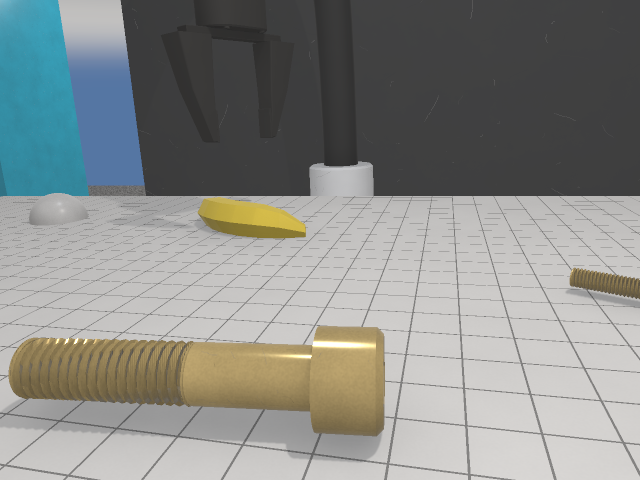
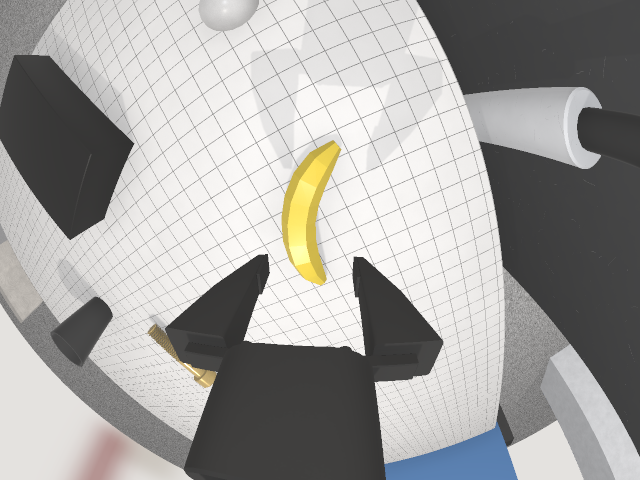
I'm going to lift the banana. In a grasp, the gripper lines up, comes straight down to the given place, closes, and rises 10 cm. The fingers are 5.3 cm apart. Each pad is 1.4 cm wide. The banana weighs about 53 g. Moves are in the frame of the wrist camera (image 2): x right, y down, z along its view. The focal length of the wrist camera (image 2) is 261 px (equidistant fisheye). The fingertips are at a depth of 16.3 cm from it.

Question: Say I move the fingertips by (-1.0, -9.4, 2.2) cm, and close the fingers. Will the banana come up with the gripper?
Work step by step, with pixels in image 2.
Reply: Open fingertips: (264, 137) and (334, 136)
Their height above the table: 1.4 cm
Way in: clear.
Between the pads: nothing. They close 0.4 cm short of it.
Answer: No.
